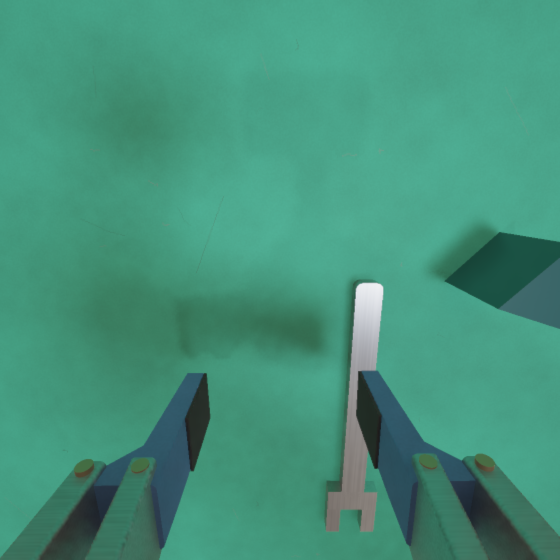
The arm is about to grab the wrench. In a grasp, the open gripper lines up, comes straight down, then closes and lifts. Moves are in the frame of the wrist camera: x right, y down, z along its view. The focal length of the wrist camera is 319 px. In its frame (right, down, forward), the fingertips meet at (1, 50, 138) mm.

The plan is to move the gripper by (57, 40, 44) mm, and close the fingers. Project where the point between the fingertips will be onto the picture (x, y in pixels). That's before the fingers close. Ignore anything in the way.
(382, 436)

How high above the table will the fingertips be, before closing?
14 mm

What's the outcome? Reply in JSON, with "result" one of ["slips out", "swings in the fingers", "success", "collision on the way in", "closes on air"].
{"result": "closes on air"}

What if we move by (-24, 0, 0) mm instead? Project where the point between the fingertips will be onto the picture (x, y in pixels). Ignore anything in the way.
(227, 394)

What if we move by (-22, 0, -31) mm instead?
(219, 428)

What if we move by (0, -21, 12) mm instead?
(283, 341)

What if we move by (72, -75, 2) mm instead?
(446, 221)

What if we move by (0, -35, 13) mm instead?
(282, 310)

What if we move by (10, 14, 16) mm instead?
(302, 411)

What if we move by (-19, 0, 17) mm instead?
(243, 381)
